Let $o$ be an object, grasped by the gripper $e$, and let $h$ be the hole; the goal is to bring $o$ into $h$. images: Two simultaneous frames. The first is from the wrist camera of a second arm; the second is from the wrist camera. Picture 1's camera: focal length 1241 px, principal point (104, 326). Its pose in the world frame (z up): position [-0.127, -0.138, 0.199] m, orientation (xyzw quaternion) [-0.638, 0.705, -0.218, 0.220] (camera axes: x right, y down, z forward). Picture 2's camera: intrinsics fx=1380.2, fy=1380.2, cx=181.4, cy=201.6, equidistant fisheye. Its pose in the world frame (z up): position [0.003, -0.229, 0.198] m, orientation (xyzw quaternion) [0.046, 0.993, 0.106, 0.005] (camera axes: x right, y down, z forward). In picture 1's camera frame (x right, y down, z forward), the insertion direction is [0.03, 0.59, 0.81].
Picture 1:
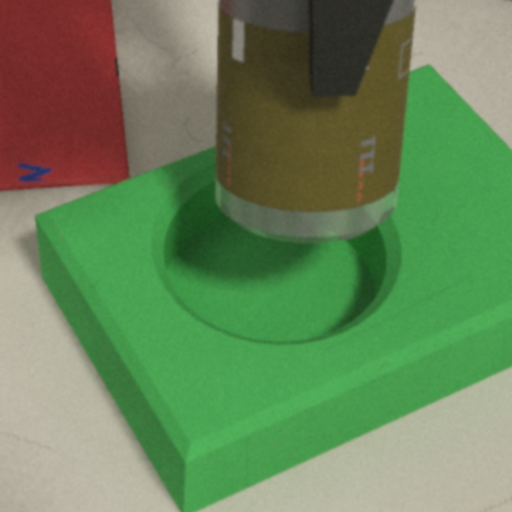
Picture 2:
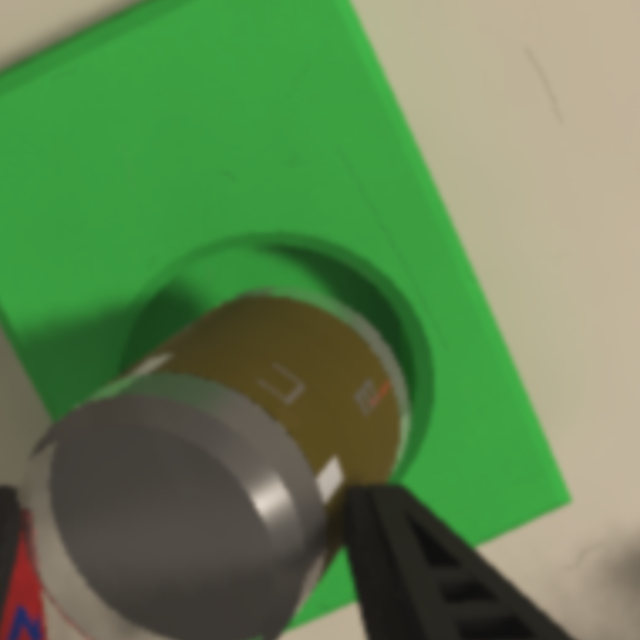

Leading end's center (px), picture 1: (304, 208)
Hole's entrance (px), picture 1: (275, 243)
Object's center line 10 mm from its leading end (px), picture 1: (307, 147)
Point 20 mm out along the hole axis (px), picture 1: (286, 156)
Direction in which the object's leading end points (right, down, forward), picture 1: [0.03, 0.86, 0.52]
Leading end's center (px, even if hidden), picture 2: (294, 399)
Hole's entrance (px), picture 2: (268, 395)
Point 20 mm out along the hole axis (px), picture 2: (280, 461)
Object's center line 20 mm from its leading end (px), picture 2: (229, 467)
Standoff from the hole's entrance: 1.07 cm
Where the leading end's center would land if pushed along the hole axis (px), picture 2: (287, 367)
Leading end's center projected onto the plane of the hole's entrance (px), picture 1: (297, 253)
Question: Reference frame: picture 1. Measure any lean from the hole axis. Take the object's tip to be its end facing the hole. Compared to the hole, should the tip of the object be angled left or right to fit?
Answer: Left.
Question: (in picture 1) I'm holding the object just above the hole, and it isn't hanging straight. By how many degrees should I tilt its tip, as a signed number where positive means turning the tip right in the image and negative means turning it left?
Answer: -4.2°
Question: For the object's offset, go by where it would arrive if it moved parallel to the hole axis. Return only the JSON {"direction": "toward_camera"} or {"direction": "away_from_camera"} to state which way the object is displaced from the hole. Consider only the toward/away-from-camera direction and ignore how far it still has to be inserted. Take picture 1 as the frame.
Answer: {"direction": "toward_camera"}
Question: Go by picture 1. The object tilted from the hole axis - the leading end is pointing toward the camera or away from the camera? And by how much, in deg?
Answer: 22.3 degrees toward
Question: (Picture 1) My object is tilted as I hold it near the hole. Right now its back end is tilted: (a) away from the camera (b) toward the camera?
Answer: a
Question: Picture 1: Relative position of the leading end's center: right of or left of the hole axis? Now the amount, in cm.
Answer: 0.37 cm right
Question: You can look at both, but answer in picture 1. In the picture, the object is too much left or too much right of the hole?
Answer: Too much right
